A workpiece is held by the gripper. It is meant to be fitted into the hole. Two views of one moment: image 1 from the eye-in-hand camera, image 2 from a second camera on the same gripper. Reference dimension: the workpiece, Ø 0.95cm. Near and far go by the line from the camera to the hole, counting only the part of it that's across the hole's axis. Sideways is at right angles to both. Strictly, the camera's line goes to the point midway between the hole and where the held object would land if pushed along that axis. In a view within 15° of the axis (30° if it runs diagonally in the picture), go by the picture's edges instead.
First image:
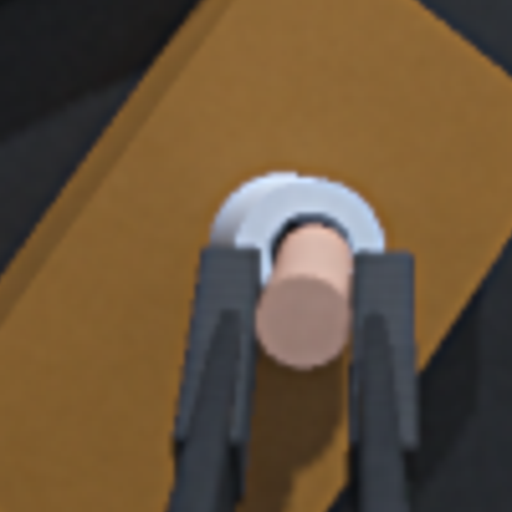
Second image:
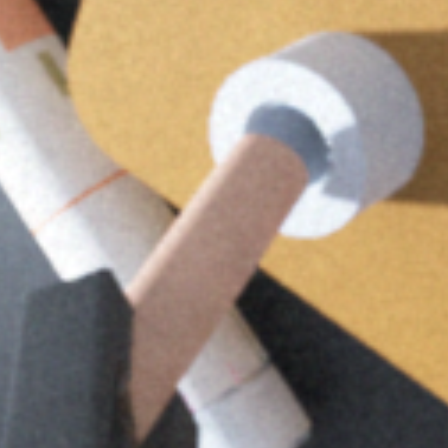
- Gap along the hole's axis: 4 mm
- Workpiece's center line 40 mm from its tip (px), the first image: (303, 319)
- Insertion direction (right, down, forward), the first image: [-0.35, 0.00, 0.94]
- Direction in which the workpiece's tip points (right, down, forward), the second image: [0.46, -0.62, 0.63]

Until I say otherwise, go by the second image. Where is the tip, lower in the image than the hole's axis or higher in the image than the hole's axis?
Lower
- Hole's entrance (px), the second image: (286, 150)
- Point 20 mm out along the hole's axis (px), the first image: (364, 274)
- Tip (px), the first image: (314, 262)
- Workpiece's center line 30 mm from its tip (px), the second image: (136, 360)
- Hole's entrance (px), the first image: (310, 258)
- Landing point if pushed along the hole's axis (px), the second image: (289, 156)
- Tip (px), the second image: (268, 168)
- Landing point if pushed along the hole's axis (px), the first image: (304, 259)
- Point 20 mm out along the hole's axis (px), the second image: (175, 211)

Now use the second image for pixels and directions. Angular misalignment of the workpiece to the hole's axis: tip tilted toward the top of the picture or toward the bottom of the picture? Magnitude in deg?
Up, 19 degrees

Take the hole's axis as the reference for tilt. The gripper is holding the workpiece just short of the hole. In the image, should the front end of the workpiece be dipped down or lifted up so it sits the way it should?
down
